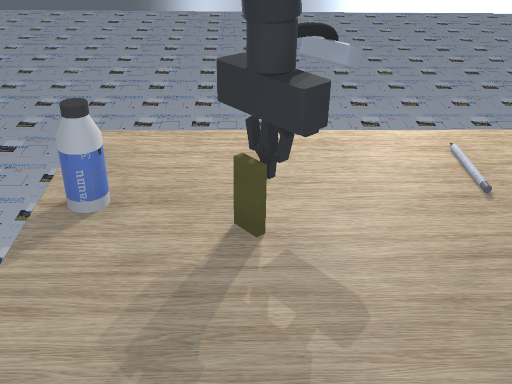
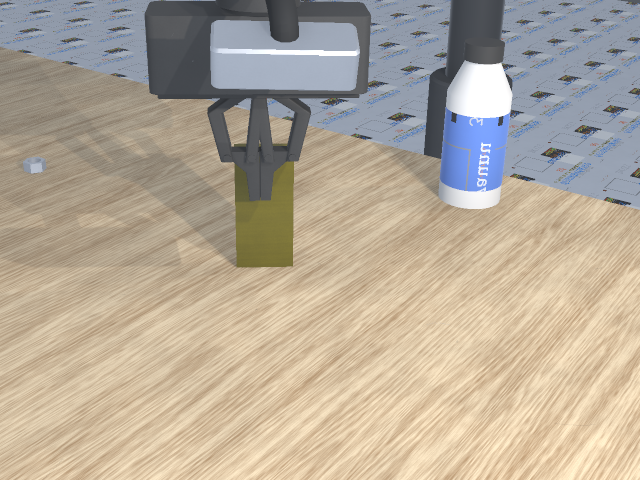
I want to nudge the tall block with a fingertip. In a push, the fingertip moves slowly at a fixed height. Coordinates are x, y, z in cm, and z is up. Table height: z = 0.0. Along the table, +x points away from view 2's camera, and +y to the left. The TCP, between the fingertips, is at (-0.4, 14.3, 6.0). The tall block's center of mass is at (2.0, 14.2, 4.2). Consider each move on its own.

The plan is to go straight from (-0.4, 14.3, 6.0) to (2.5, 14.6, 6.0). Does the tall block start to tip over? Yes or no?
Yes

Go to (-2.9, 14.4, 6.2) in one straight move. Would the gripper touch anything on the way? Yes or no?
No

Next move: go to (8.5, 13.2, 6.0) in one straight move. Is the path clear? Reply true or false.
false
